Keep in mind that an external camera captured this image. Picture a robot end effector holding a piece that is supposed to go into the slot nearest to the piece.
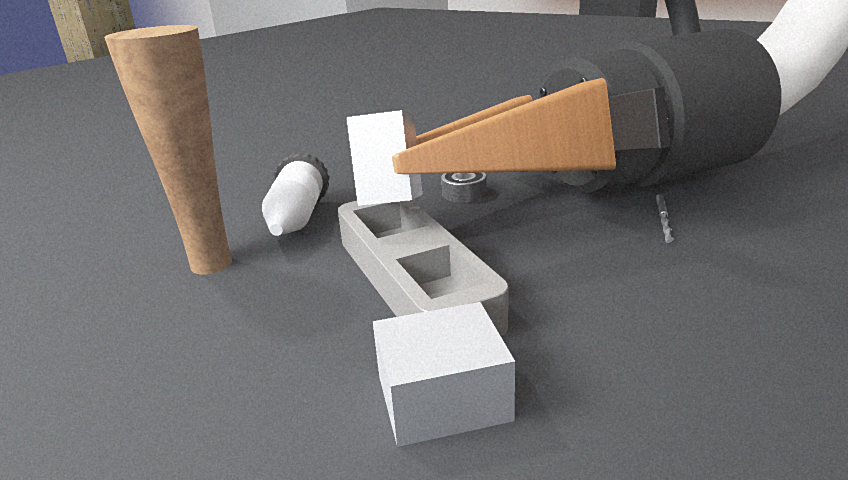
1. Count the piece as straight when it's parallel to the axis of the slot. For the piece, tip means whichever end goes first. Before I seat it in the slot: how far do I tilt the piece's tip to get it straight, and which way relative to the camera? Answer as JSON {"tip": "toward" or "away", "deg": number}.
{"tip": "away", "deg": 20}
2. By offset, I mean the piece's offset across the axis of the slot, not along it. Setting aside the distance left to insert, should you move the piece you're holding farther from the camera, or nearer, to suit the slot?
Farther
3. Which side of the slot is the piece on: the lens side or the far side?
the lens side
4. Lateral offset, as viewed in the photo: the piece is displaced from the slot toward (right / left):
Right
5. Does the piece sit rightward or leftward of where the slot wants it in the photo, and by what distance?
Rightward, 2.2 mm
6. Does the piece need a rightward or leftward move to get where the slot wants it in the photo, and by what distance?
Leftward, 2.2 mm
